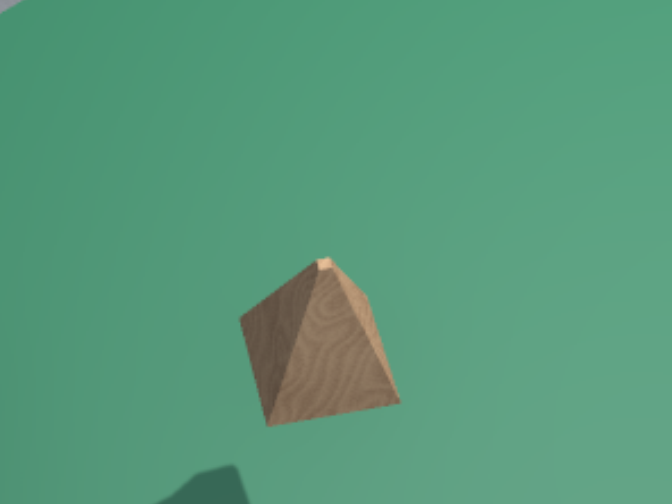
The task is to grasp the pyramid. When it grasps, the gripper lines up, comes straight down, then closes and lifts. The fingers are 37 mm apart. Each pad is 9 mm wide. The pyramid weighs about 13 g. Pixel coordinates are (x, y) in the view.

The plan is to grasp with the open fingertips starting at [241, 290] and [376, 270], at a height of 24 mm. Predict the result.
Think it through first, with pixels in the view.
Way in: clear.
The fingers overlap it by 11 mm from their tips.
Width at the pads: 17 mm
Once gripped, the pads press on it about 20° from head-on.
Weight: about 13 g
Center of mass: [320, 334], 7 mm horizontally from the middle of where it's gripped
The pads can hold that.
Answer: It's held firmly, and lifts cleanly.
